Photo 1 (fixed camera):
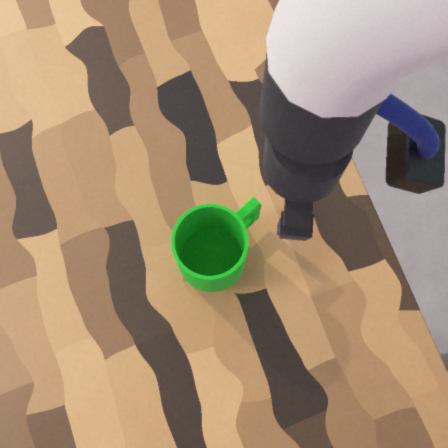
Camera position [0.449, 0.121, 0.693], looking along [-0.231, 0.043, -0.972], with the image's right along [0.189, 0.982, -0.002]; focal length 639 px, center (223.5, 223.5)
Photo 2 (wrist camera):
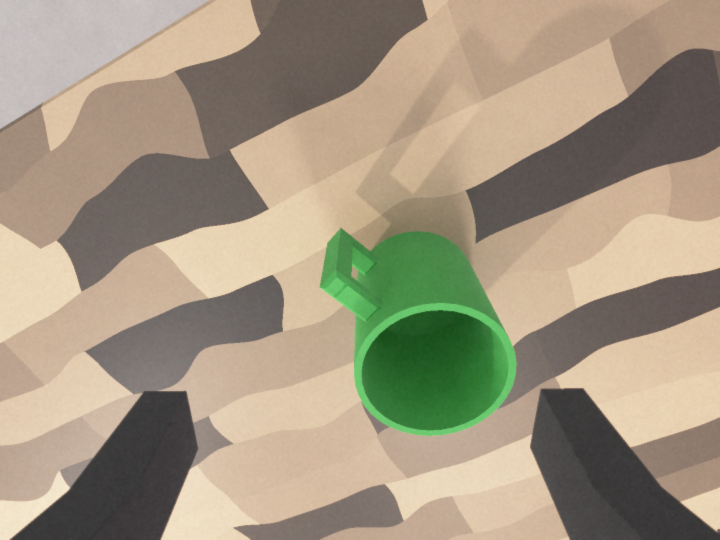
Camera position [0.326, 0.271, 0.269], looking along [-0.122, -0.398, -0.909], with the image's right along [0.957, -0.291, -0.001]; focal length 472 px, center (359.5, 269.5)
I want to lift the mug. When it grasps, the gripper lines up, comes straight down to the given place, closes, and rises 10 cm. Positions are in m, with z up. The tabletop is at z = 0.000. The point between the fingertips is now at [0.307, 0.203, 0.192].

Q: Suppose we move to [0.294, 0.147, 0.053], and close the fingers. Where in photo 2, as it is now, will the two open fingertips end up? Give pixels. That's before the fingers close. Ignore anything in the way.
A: [301, 319] and [437, 318]

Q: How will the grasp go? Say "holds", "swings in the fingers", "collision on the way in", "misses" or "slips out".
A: holds
